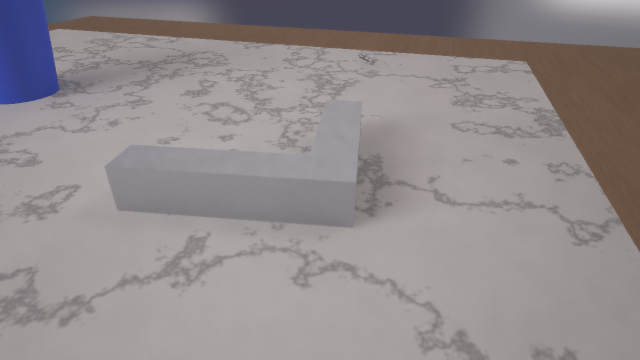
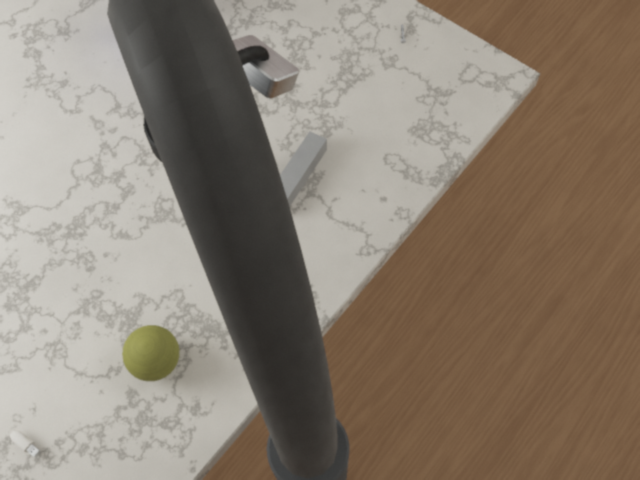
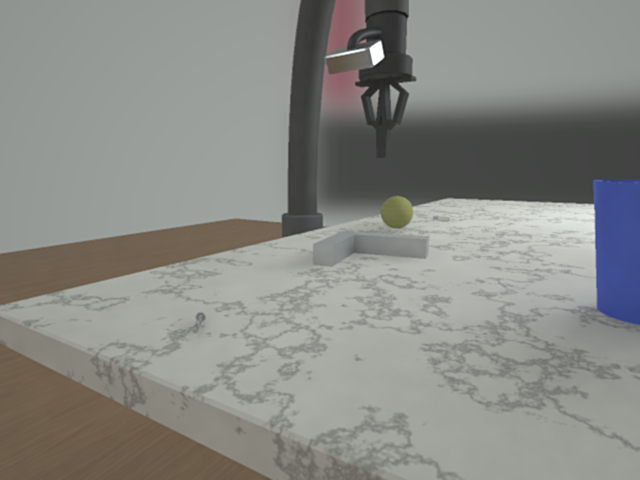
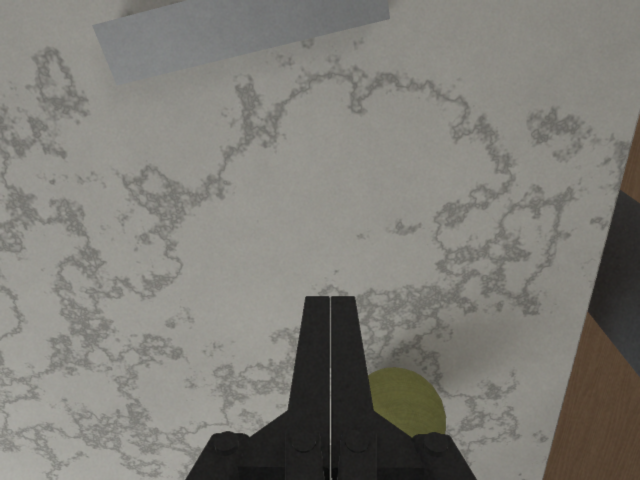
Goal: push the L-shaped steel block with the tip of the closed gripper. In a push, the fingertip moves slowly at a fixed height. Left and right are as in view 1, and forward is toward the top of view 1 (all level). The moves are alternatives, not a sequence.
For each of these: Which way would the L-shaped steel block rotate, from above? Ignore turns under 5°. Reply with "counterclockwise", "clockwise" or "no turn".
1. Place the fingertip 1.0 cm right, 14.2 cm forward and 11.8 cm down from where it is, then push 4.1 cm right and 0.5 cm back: clockwise
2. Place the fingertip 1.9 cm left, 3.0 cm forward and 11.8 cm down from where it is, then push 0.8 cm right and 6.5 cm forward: clockwise
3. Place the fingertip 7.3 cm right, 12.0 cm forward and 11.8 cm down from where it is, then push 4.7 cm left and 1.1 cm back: no turn
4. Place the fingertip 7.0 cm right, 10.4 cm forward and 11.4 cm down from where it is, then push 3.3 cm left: no turn
